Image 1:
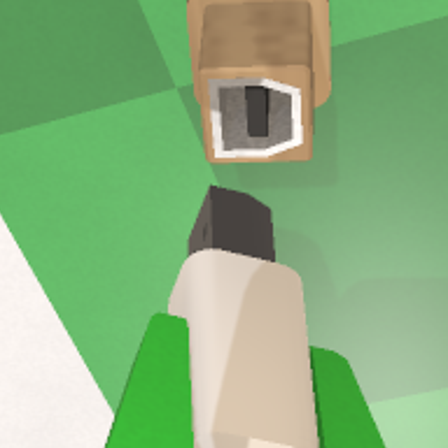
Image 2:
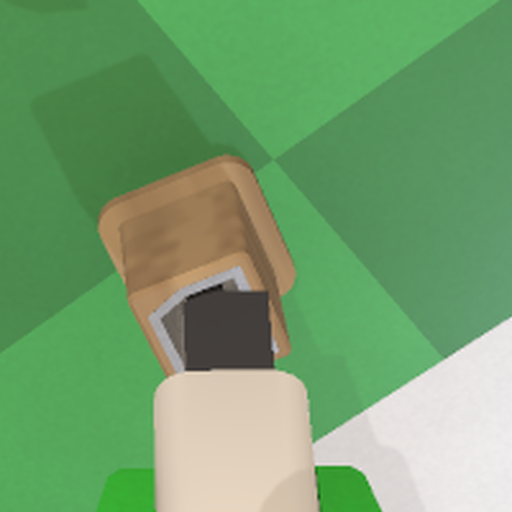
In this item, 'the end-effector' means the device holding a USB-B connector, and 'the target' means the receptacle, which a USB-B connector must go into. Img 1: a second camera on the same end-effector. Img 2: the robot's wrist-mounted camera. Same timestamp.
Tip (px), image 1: [230, 219]
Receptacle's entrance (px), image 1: [256, 117]
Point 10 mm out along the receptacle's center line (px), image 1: [253, 174]
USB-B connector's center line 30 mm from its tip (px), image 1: [241, 413]
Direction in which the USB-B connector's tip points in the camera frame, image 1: [-0.02, -0.70, 0.71]
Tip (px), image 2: [224, 326]
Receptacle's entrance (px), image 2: [211, 327]
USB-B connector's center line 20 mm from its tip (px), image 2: [233, 479]
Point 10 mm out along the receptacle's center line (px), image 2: [221, 391]
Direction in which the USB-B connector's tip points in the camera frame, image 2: [-0.02, -0.70, 0.71]
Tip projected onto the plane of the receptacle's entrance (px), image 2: [214, 265]
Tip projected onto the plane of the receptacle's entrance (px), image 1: [234, 164]

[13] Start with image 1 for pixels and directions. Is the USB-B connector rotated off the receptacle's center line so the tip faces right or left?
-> Left

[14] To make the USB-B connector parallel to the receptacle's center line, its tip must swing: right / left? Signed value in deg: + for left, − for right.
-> -4.4

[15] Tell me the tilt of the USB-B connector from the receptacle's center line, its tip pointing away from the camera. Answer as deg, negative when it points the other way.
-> 2.1

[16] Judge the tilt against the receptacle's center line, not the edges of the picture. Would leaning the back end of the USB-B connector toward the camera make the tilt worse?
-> Yes

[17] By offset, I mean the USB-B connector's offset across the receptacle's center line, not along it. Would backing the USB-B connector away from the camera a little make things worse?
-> Yes

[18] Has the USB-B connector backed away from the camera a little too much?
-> Yes

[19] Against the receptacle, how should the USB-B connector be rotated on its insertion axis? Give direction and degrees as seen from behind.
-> Anticlockwise 21.9°

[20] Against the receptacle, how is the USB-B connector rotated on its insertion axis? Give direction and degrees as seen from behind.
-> Clockwise 21.9°

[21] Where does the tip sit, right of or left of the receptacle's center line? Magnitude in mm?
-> Left, 2 mm

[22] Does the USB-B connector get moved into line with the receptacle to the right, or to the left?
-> right

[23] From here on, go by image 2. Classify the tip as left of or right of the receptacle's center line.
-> Right

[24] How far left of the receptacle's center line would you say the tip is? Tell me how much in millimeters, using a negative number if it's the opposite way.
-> -1
